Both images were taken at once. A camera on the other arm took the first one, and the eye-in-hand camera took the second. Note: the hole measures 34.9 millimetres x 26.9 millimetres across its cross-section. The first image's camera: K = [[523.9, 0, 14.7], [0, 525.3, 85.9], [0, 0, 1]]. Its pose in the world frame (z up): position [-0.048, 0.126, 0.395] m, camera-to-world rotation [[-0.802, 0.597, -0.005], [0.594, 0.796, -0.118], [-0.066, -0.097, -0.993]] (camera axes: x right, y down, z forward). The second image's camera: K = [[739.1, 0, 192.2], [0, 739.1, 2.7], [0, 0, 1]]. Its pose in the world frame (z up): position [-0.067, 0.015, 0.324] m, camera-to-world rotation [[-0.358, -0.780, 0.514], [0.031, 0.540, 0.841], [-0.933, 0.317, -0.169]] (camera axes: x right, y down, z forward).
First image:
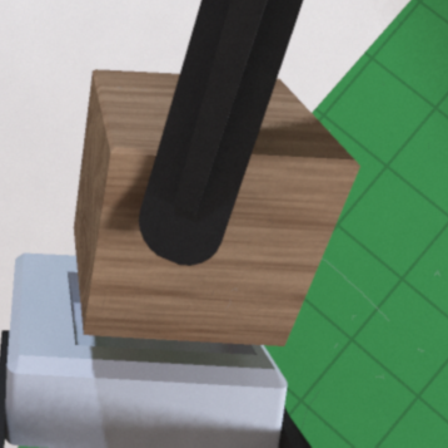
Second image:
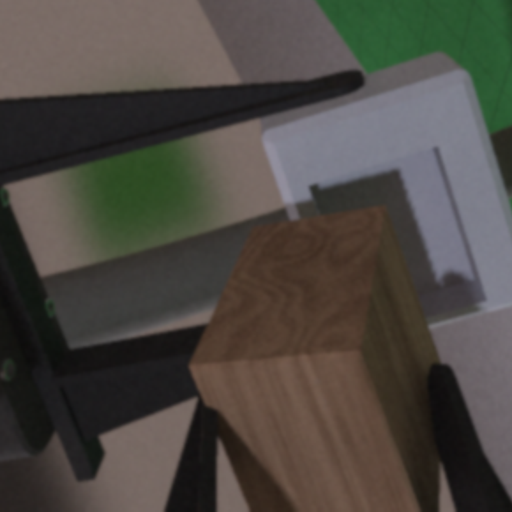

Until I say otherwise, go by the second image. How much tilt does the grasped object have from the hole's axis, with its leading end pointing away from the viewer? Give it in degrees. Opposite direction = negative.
-1

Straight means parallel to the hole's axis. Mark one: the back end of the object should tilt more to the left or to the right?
right

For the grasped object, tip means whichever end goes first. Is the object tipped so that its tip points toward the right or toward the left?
Its tip points toward the right.

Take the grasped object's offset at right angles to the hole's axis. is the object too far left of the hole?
yes

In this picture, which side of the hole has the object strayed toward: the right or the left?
It has strayed toward the left.

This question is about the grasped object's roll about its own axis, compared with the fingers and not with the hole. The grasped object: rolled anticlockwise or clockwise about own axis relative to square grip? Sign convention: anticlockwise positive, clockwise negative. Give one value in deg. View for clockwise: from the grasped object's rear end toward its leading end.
26
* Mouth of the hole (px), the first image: [150, 308]
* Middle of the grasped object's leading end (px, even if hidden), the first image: [166, 282]
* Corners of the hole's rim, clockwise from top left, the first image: [67, 271], [211, 278], [257, 355], [75, 345]
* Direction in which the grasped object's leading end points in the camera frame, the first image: [-0.04, 0.89, 0.46]
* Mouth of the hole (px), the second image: [398, 243]
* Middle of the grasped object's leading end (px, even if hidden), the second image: [346, 293]
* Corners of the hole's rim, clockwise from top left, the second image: [308, 185], [438, 146], [487, 300], [360, 336]
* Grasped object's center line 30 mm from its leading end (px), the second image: [319, 419]
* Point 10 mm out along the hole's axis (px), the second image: [409, 269]
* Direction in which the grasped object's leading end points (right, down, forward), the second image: [0.32, -0.27, 0.91]
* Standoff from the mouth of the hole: 13.7 mm
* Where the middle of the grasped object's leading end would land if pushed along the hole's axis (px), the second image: [336, 257]
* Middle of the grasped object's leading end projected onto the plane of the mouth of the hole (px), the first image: [160, 346]
